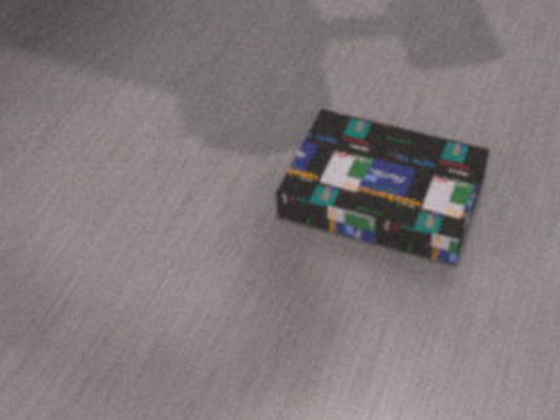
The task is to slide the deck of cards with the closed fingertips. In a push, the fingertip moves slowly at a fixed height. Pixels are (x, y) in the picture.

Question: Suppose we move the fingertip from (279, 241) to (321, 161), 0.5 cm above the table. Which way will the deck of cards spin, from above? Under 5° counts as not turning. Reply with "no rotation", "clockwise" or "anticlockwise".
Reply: clockwise
